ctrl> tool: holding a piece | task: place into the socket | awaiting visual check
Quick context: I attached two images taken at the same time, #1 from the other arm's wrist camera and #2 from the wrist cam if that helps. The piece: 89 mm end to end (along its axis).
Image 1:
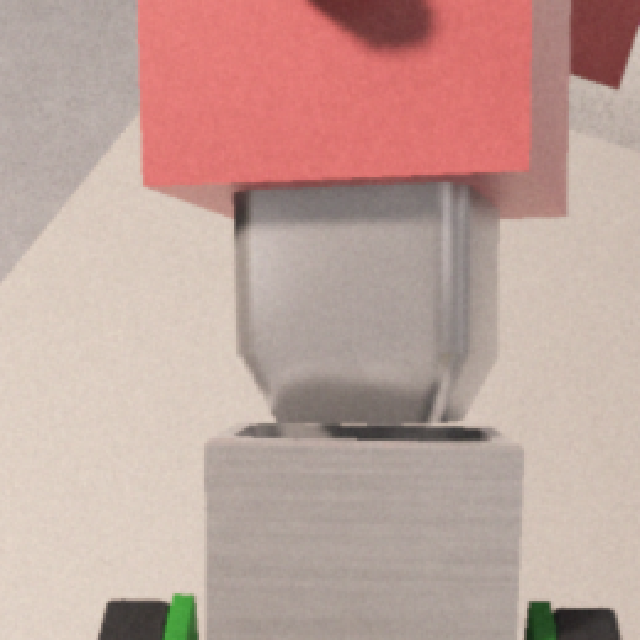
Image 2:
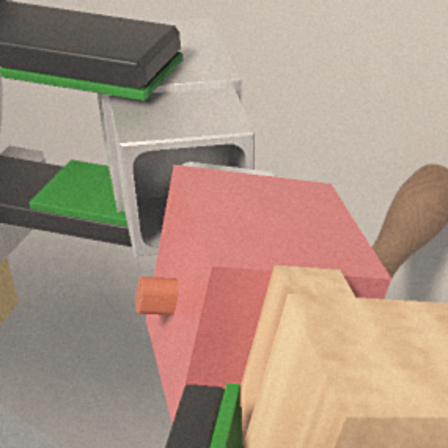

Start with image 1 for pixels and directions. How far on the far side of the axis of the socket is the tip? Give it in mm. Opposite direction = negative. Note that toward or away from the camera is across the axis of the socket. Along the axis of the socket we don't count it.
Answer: 4.0
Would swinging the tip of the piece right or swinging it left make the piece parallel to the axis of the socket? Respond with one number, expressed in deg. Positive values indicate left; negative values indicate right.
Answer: 1
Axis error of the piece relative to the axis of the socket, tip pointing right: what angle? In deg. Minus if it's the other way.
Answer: 1
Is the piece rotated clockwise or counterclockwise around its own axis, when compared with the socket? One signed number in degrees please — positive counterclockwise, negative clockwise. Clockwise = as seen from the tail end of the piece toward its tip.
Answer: -14
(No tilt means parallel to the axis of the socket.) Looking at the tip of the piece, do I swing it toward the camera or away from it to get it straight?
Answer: Away
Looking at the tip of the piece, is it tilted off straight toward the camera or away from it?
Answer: Toward
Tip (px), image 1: x=373, y=421
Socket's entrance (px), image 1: x=365, y=432
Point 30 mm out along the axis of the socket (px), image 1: x=372, y=57
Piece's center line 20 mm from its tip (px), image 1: x=372, y=185
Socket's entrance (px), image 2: x=192, y=197
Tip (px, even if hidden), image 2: x=214, y=200
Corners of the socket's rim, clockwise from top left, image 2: x=130, y=152, x=245, y=142, x=247, y=237, x=142, y=249
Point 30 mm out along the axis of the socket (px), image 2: x=222, y=291
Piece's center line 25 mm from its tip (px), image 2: x=245, y=273
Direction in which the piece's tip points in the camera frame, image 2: [-0.31, -0.64, 0.70]
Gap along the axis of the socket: 0.7 mm
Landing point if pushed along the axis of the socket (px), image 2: x=214, y=198
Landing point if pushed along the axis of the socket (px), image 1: x=373, y=429
